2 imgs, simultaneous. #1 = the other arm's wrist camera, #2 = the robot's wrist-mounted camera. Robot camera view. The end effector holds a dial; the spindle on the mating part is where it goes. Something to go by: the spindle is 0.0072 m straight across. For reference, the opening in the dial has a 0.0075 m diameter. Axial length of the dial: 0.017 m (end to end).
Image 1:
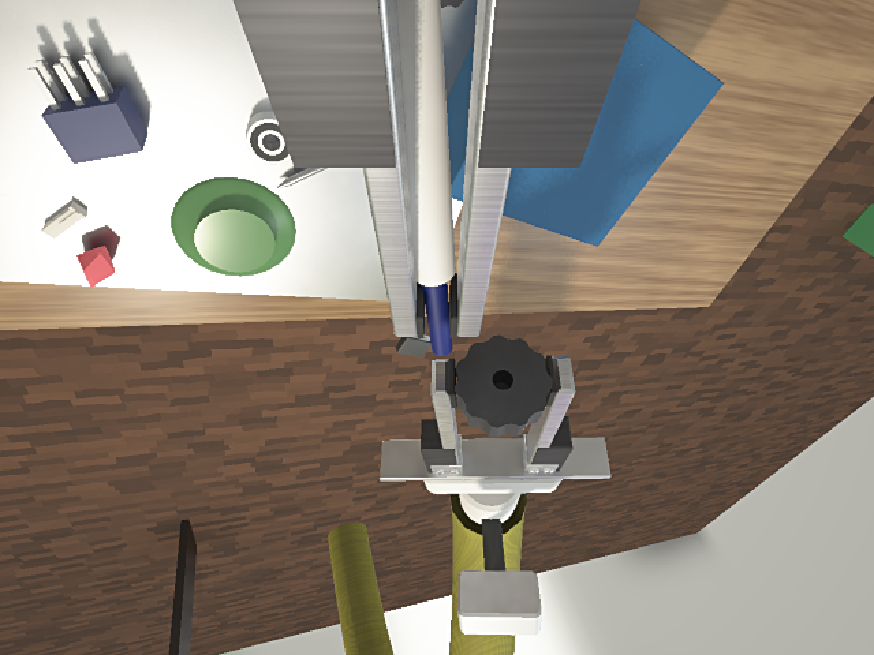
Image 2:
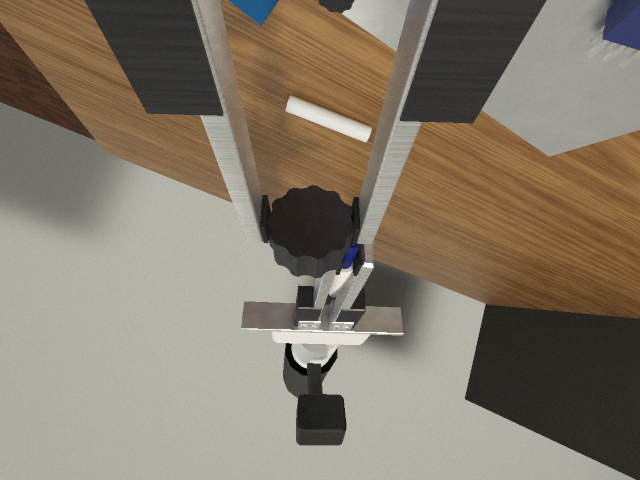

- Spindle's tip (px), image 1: [442, 347]
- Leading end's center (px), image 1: [502, 379]
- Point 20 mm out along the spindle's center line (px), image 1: [445, 376]
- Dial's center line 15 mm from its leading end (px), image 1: [500, 392]
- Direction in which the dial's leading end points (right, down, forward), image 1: [-0.06, -0.42, -0.91]
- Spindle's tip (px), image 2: [353, 241]
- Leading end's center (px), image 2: [310, 241]
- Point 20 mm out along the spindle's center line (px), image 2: [359, 225]
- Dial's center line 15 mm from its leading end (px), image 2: [310, 222]
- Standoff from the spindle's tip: 13.6 mm
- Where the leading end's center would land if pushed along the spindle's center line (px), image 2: [309, 251]
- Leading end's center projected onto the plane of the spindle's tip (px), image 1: [504, 359]
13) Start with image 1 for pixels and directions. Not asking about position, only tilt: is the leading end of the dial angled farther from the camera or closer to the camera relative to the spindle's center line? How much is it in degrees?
Closer, 10.8°
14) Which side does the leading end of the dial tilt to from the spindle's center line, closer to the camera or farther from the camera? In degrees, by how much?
Closer, 10.8°
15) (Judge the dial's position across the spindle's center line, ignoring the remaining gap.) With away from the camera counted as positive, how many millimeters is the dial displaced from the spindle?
-5.3 mm
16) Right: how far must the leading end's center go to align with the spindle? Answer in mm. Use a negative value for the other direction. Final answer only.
-20.8
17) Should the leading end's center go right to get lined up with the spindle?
No
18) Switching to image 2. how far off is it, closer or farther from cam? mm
closer, 9.5 mm
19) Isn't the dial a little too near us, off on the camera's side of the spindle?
Yes
